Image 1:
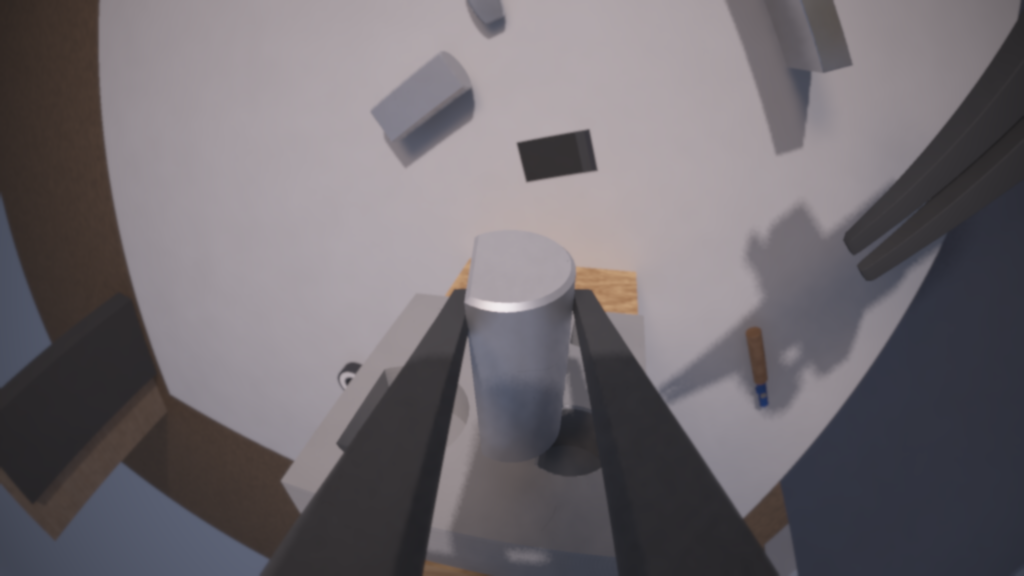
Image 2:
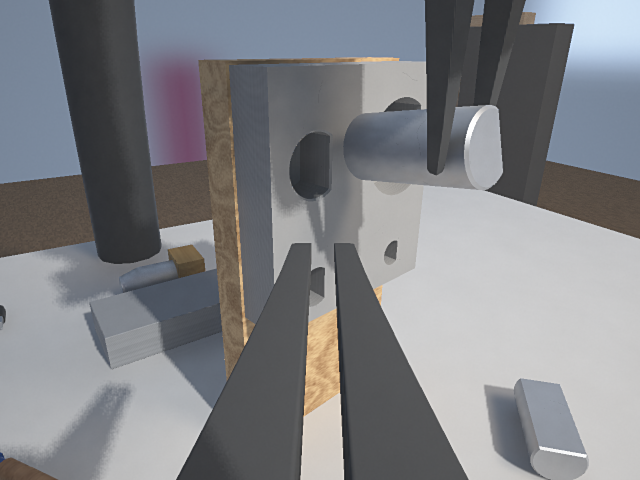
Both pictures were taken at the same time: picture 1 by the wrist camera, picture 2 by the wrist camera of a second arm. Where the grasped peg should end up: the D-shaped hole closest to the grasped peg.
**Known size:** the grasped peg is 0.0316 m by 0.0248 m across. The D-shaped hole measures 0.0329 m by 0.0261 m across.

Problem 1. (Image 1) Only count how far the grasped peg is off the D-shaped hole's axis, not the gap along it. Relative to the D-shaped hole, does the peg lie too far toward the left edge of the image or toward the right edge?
It lies too far toward the left edge.

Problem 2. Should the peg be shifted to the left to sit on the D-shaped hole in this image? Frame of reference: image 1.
No

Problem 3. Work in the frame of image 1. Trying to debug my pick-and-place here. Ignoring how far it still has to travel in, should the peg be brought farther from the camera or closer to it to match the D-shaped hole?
Farther

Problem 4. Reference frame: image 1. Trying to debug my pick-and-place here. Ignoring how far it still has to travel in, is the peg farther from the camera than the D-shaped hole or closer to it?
Closer

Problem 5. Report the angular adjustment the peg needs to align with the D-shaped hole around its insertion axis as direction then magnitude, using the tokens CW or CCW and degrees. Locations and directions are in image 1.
CW 11.0

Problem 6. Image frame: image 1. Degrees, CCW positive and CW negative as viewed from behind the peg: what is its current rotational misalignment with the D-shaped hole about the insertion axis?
11.0°

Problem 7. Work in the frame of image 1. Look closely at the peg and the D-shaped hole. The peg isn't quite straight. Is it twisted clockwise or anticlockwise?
anticlockwise

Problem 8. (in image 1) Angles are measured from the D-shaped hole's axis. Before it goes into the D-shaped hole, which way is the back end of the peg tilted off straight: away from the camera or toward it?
The back end is tilted 8.6° toward the camera.
